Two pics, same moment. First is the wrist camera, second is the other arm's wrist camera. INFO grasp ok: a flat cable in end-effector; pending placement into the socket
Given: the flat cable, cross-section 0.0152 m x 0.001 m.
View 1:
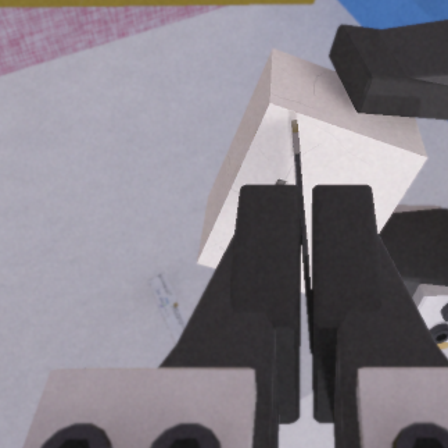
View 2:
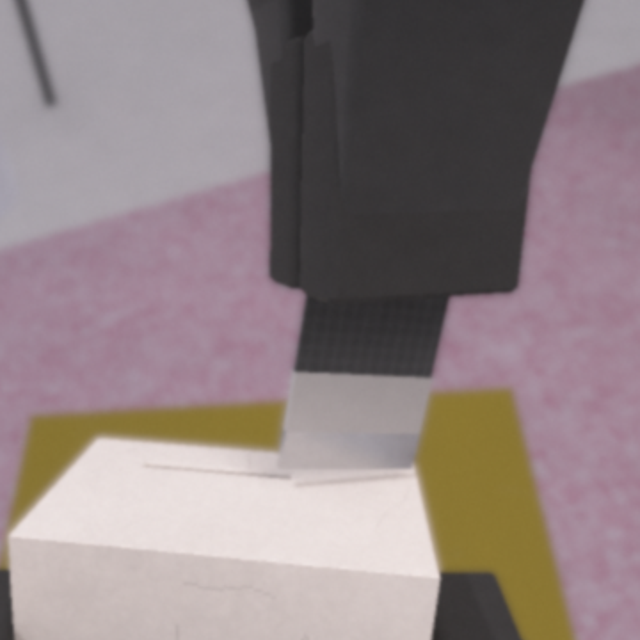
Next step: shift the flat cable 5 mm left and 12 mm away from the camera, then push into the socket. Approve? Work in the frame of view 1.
Not yet. Swing the flat cable's tail end 5 degrees away from the camera, pivoting on its tip. Twist it 26 degrees clockwise, as seen from its tail end. Then make that move, and slide it straight in.
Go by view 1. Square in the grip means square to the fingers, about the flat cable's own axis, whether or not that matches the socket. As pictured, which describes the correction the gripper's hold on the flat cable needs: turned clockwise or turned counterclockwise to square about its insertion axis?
It needs to be turned clockwise.
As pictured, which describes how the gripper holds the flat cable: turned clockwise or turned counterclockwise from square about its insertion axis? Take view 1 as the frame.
It's held turned counterclockwise from square.
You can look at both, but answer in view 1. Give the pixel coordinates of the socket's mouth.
x=265, y=214
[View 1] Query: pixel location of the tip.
x=297, y=161
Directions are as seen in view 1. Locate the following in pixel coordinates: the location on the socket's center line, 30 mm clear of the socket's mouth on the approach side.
x=258, y=366
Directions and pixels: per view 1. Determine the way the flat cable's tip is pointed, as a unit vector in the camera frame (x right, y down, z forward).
[-0.06, -0.46, 0.88]
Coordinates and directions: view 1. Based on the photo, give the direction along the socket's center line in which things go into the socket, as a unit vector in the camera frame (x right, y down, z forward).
[-0.02, -0.53, 0.84]
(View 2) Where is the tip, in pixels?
x=346, y=467
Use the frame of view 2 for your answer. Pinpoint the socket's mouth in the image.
x=218, y=470
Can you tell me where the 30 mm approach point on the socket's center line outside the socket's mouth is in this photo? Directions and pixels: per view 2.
x=228, y=170
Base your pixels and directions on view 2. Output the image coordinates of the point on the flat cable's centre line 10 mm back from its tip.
x=364, y=374
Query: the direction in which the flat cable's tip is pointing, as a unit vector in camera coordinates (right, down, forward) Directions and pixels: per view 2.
[-0.12, 0.92, 0.38]
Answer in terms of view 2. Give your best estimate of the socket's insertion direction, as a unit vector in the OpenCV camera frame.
[-0.03, 0.93, 0.36]
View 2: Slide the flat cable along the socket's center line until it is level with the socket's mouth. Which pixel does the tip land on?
x=344, y=481
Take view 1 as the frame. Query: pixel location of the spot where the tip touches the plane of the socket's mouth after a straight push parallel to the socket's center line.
x=296, y=156
